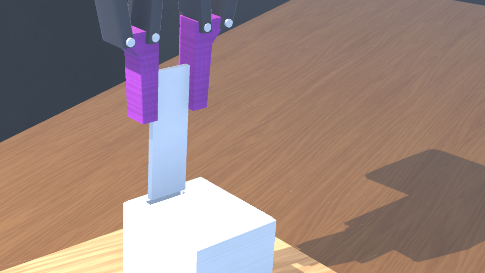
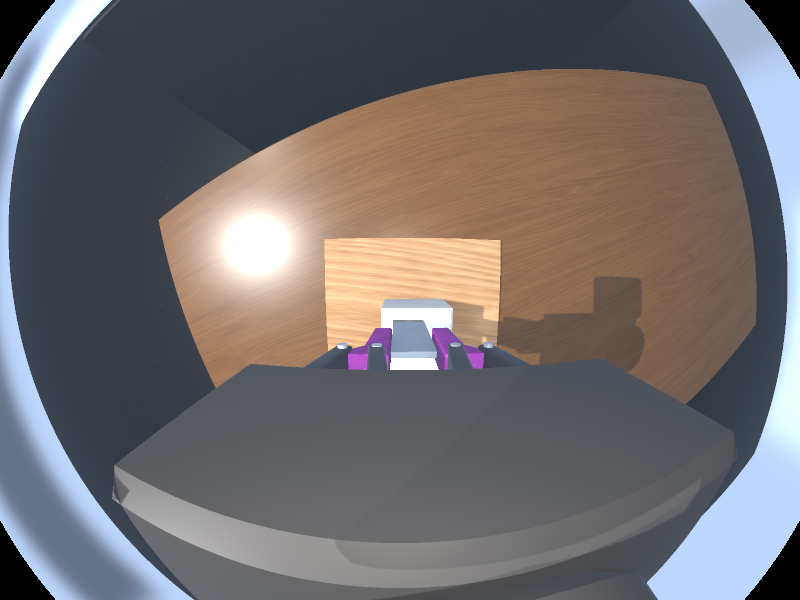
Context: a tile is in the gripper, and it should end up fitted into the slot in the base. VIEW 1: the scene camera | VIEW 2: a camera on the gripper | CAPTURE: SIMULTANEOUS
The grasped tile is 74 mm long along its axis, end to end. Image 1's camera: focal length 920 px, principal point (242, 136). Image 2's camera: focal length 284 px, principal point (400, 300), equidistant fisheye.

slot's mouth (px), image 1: (165, 197)
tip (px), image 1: (166, 194)
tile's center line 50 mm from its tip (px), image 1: (169, 110)
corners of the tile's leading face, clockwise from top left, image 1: (147, 198), (181, 187), (185, 189), (151, 200)
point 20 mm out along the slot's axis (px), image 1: (166, 164)
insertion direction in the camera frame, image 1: [-0.06, 0.92, 0.40]
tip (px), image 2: (408, 323)
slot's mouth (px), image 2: (408, 322)
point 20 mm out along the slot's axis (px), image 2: (409, 328)
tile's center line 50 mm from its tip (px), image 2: (411, 342)
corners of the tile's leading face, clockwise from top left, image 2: (393, 321), (424, 321), (424, 326), (393, 326)
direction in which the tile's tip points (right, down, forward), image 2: [-0.01, -0.13, 0.99]
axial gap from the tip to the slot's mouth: 2.2 mm
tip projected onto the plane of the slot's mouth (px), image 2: (408, 323)
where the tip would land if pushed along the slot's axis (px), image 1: (166, 197)

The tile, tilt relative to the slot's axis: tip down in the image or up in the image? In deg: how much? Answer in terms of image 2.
down, 0.1°

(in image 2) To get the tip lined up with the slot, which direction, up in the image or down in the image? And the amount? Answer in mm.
up, 0.5 mm
